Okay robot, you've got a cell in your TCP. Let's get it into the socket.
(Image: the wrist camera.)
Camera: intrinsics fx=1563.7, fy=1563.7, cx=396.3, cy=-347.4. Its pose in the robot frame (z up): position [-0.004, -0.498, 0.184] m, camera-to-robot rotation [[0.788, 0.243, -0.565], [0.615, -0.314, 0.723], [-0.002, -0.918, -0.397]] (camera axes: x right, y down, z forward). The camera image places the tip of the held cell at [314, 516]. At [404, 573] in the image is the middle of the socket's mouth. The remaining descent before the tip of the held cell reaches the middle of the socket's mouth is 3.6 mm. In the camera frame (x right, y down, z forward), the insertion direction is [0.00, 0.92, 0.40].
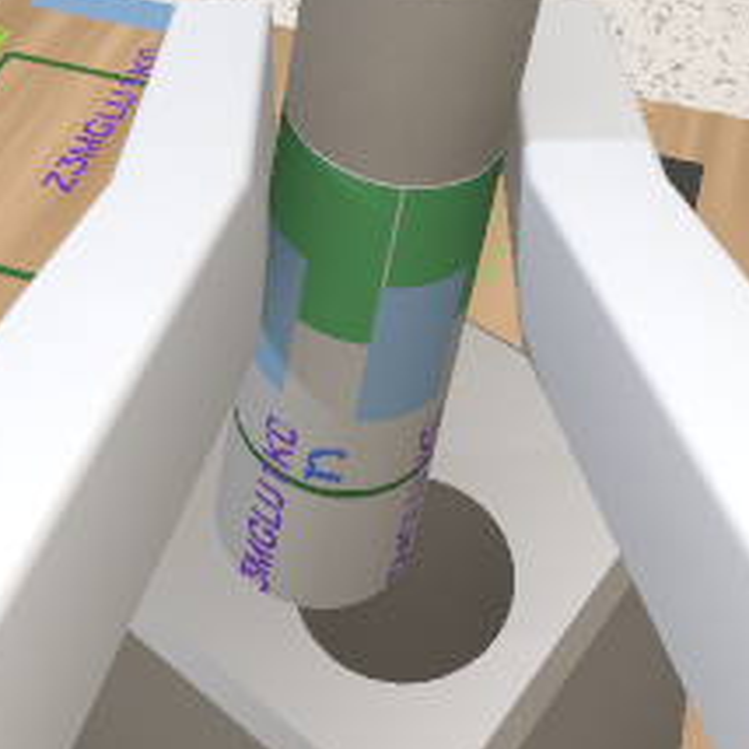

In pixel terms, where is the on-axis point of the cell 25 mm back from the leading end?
[356, 309]
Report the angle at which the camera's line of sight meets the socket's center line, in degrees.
36 degrees
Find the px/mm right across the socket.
11.1
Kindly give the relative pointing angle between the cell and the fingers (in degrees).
88 degrees
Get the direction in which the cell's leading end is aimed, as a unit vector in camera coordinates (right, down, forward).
[-0.16, 0.91, 0.38]
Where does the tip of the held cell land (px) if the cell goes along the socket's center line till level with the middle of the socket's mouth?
[315, 543]
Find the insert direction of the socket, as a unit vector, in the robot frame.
[0.00, 0.00, -1.00]
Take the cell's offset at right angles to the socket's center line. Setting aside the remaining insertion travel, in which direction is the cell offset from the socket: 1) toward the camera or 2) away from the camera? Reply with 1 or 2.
2
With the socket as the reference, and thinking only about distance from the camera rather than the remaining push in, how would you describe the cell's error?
Further from the camera than the target
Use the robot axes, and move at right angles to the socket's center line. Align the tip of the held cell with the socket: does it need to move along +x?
yes
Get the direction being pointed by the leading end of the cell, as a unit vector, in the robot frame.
[-0.12, -0.11, -0.99]
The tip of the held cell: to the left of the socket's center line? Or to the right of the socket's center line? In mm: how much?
left, 8.0 mm
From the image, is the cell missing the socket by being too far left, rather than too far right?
Yes
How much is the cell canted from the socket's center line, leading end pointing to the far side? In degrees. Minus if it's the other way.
0
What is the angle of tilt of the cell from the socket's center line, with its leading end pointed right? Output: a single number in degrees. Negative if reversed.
-9
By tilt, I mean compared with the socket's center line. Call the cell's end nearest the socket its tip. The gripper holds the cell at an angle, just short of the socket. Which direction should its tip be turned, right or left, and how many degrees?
Right, 9 degrees
